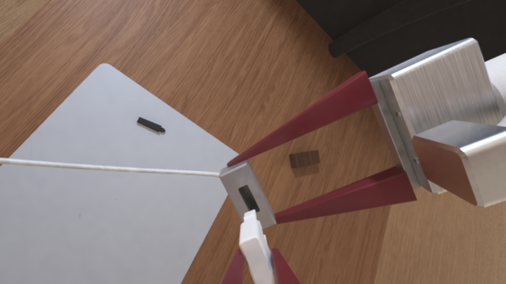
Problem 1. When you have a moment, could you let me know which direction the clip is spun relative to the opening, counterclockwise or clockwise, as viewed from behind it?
Clockwise
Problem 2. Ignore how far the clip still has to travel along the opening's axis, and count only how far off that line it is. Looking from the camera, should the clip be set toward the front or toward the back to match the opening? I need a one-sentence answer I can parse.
It should be set toward the front.
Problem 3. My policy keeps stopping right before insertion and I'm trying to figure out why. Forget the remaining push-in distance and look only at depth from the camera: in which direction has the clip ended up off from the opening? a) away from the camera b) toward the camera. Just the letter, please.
a
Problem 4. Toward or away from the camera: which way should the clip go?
Toward the camera
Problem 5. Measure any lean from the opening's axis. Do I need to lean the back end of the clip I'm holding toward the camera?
No.
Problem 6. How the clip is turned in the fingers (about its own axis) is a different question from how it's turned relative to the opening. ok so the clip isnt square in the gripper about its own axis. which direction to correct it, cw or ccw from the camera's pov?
cw
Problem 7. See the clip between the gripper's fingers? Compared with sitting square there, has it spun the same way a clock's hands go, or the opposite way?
It has spun the opposite way to a clock's hands, by 22°.
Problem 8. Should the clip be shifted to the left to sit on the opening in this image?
Yes
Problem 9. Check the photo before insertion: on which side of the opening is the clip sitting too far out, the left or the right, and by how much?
The right, 4 mm
